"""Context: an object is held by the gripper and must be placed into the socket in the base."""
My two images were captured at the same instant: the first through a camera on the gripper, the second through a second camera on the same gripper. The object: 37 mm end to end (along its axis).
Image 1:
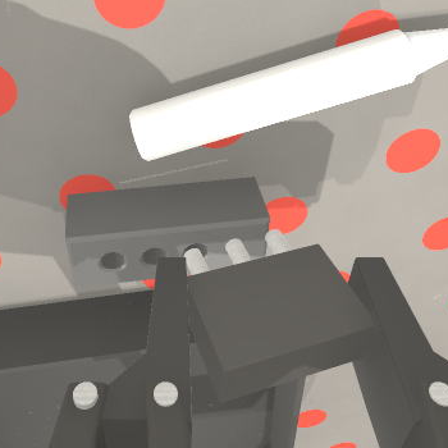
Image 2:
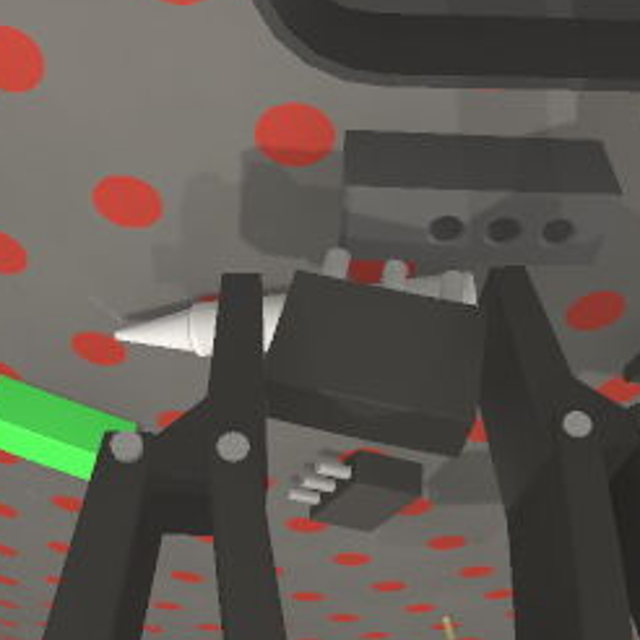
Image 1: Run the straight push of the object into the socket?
Not yet. Tilt the object's back end 11° left, pivoting on its leading end. Move the object 22.4 mm left and 3.7 mm away from the camera. Then guide it straight in.
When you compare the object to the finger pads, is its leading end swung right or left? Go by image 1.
Left
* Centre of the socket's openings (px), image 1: [154, 258]
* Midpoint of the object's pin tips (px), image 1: [233, 244]
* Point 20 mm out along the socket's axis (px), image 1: [162, 317]
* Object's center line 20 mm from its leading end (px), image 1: [265, 302]
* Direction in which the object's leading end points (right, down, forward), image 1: [-0.30, -0.56, 0.77]
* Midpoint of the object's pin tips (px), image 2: [396, 267]
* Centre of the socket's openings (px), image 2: [502, 232]
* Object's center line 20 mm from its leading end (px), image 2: [379, 343]
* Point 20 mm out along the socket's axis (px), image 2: [517, 308]
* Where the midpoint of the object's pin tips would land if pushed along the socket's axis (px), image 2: [395, 252]
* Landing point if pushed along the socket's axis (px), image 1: [230, 233]
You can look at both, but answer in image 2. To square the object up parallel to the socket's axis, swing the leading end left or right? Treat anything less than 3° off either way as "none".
Left
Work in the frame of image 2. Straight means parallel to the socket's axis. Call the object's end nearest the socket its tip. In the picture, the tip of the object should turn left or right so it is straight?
left
